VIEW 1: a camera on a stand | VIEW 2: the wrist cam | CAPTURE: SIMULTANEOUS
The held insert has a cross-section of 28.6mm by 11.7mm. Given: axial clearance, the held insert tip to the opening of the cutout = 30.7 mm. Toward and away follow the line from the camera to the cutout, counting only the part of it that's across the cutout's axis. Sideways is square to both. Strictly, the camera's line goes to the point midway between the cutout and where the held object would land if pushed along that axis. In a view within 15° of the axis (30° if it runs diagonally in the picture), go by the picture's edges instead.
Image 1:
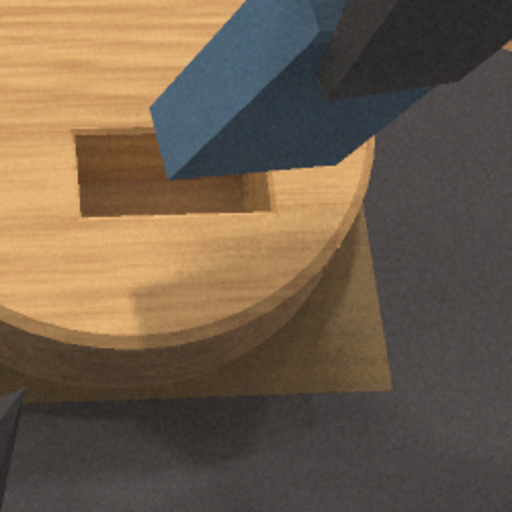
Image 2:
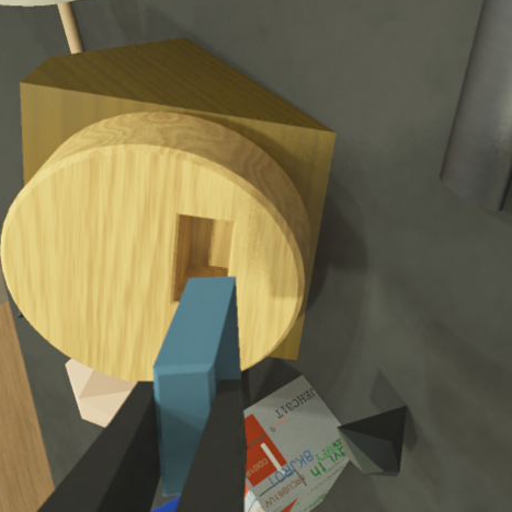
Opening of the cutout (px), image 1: [172, 171]
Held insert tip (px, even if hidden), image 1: [240, 139]
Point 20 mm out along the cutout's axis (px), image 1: [189, 115]
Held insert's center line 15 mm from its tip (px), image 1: [287, 96]
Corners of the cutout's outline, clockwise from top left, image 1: [75, 133], [261, 127], [272, 209], [81, 215]
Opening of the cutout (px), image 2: [202, 264]
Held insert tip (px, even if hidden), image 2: [216, 327]
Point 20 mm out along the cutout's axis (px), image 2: [185, 309]
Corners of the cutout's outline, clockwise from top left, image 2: [178, 215], [233, 223], [223, 309], [172, 302]
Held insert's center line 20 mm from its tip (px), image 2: [205, 367]
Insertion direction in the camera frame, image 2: [-0.01, -0.44, 0.90]
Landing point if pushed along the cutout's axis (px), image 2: [237, 255]
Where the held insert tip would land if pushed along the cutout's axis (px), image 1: [209, 223]

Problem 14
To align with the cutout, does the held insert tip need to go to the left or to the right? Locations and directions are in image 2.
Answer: Left

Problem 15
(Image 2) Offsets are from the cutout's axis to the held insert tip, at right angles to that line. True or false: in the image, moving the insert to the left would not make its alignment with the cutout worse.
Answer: True

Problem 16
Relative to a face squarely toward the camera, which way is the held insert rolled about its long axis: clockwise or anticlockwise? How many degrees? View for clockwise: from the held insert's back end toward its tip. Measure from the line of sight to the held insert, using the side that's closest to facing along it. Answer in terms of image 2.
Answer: Anticlockwise, 17 degrees

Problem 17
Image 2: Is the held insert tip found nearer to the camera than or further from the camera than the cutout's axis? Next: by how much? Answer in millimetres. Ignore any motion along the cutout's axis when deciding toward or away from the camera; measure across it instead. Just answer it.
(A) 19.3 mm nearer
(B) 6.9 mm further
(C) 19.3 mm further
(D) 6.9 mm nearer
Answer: D

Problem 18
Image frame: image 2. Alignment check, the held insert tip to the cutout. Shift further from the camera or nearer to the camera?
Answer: Further

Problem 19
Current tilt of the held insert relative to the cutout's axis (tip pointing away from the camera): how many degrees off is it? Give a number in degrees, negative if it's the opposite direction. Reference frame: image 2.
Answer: 16

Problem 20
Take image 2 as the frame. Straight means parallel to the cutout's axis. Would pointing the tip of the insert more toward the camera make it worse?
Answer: No

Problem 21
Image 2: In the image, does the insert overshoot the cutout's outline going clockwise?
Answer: No.

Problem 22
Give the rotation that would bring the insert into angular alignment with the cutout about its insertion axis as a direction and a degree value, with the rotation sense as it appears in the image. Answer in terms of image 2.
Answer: clockwise 10 deg
